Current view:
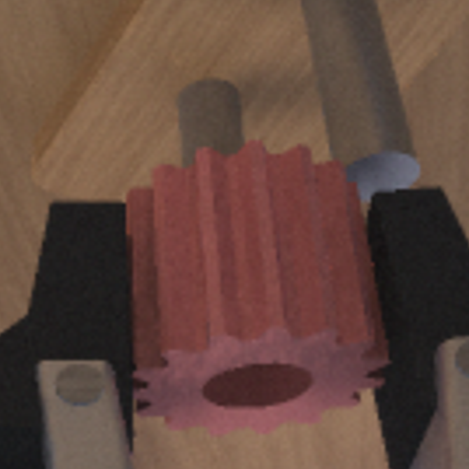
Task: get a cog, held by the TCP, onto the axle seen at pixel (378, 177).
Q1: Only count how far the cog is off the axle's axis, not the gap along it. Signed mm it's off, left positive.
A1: 17 mm

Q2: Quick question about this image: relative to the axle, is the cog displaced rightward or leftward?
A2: It's displaced leftward.

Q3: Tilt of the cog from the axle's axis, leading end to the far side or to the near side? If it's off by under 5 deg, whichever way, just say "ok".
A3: ok

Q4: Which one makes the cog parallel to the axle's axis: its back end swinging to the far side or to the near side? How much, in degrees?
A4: 0 deg
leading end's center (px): (239, 210)
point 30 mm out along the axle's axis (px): (423, 398)
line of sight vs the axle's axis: 56 deg
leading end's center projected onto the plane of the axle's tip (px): (238, 194)
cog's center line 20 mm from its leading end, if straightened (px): (256, 357)
